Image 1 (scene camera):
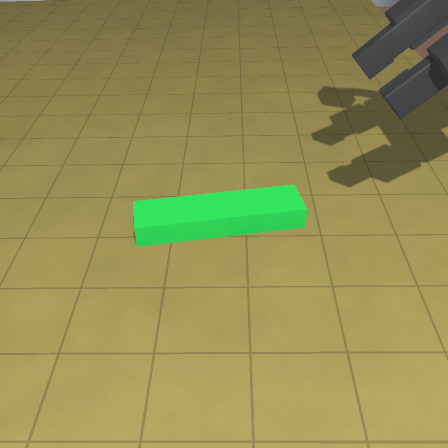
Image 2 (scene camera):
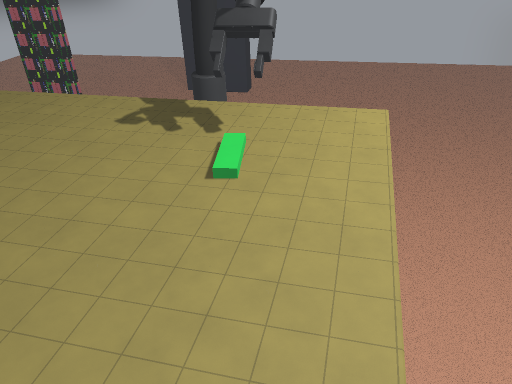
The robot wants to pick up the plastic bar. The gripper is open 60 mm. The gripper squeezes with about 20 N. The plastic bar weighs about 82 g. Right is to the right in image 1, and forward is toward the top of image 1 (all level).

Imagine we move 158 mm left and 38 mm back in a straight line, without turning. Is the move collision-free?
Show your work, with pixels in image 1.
Path of the gripper's tip: (373, 84) to (146, 110)
Height above the table: 110 mm to 110 mm
Nothing is in the way.
Answer: Yes
